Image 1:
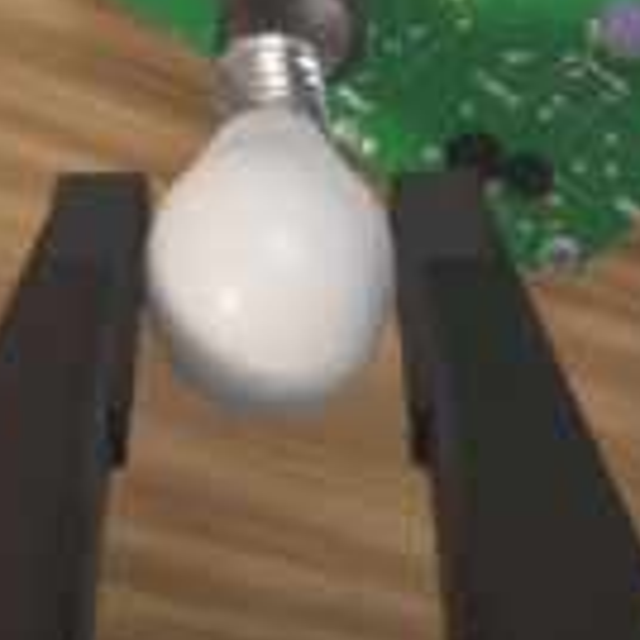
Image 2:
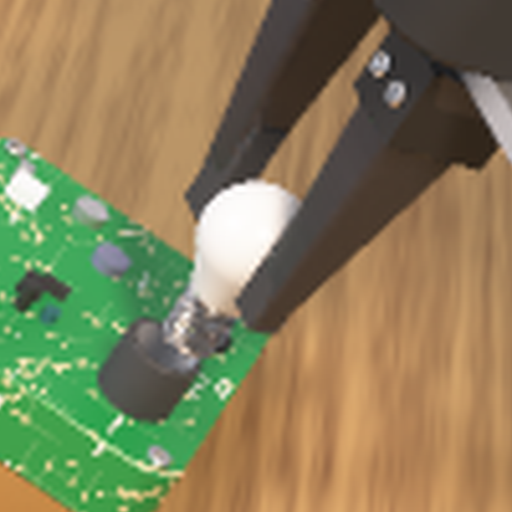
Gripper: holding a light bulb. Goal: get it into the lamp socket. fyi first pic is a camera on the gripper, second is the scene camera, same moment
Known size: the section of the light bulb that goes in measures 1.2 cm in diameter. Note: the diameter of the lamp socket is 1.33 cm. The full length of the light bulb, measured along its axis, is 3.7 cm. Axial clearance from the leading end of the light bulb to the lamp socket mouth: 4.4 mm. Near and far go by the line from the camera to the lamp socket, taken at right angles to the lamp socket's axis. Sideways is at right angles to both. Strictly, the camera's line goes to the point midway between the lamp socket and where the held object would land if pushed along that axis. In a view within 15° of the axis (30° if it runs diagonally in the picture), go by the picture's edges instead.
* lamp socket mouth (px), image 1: (290, 36)
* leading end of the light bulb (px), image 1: (269, 76)
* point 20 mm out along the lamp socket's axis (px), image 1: (293, 173)
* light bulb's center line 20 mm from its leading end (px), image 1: (269, 223)
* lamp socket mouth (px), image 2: (166, 346)
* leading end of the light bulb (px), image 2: (188, 339)
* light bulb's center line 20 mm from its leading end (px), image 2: (239, 264)
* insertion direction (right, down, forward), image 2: [-0.47, 0.69, 0.55]
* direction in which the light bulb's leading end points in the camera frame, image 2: [-0.47, 0.69, 0.55]
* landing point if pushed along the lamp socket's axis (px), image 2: (177, 355)
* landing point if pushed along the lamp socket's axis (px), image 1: (269, 49)
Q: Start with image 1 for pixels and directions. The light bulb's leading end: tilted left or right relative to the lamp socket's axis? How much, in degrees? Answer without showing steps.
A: 0°
